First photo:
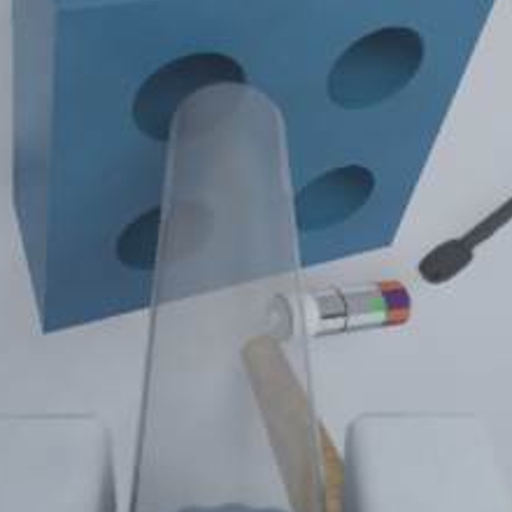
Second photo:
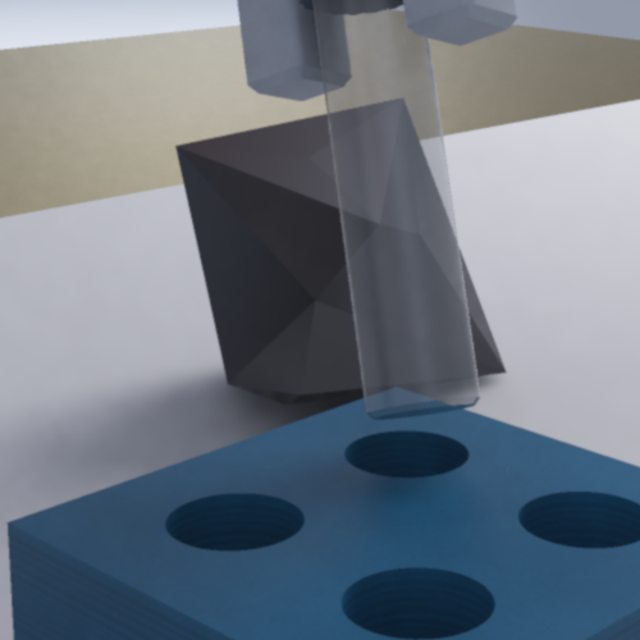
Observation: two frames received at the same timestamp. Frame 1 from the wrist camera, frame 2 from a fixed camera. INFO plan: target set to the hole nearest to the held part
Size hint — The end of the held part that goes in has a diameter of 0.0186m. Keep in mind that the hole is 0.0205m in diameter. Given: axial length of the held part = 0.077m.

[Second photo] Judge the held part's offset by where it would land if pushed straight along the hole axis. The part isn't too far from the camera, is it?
No, it isn't.
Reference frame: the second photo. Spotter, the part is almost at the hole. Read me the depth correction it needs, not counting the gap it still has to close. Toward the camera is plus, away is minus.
-2.4 mm
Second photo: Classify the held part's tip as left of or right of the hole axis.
right
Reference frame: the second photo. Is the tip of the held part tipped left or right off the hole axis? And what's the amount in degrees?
right, 8 deg
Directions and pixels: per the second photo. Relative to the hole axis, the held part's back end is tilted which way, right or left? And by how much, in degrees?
left, 8 deg
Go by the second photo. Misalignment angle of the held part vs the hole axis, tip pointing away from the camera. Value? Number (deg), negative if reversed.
-24
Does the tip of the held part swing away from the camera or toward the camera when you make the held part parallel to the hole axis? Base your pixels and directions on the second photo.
away
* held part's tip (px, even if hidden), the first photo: (227, 128)
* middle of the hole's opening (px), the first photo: (190, 98)
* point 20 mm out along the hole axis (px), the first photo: (233, 188)
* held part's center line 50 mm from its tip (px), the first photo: (228, 383)
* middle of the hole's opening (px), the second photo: (406, 453)
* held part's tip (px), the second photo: (424, 412)
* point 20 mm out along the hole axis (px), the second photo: (408, 337)
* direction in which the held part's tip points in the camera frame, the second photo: [0.14, 0.98, -0.17]
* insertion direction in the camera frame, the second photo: [-0.01, 0.97, 0.24]
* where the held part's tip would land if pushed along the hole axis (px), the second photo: (423, 459)
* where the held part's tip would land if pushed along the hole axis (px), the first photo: (210, 95)
